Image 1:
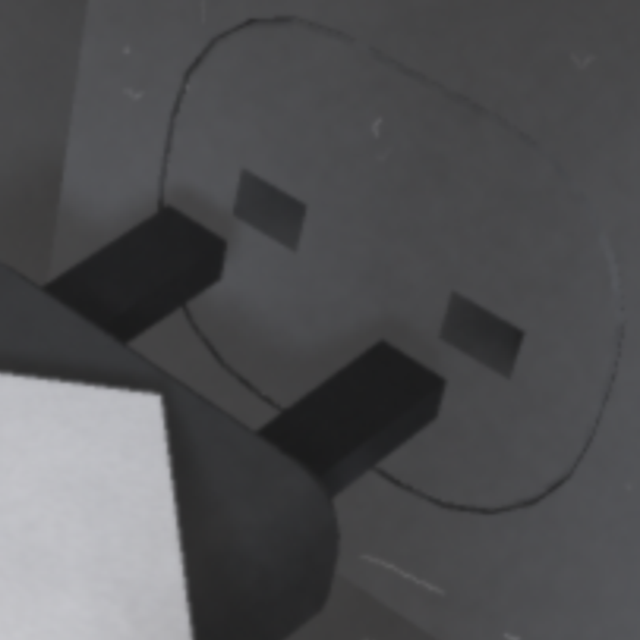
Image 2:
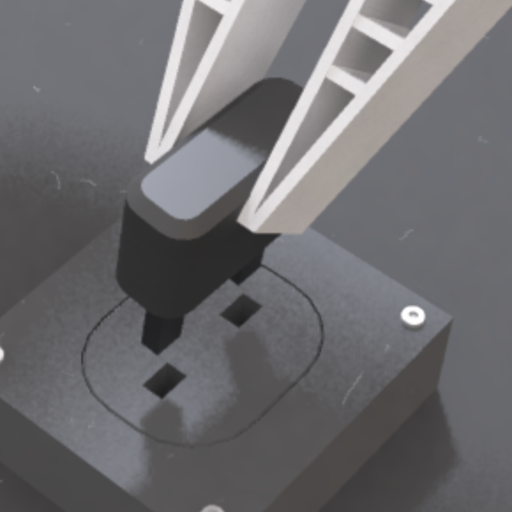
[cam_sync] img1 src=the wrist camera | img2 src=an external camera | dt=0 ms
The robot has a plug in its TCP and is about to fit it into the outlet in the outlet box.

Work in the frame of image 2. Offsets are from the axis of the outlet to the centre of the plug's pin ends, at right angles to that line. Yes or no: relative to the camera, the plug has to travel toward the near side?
Yes
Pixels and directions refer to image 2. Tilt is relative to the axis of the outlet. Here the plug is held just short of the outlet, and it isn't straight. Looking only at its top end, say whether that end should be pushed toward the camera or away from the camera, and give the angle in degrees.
Away from the camera, 4°
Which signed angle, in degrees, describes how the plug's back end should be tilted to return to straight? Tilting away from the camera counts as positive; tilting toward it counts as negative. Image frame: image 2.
+4°
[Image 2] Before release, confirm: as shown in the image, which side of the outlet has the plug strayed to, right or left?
Left
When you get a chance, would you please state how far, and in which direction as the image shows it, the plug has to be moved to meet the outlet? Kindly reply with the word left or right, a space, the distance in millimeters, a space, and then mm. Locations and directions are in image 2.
right 0.8 mm
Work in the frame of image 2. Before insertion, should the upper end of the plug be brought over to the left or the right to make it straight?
left
